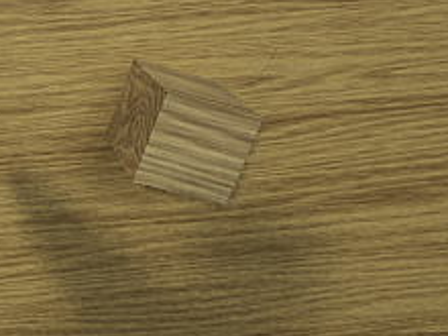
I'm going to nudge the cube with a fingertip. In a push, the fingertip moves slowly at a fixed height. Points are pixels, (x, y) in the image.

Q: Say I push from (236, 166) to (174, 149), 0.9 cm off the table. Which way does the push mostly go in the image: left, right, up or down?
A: left

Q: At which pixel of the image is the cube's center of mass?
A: (176, 127)

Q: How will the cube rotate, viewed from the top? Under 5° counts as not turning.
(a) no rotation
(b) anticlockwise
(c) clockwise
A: c
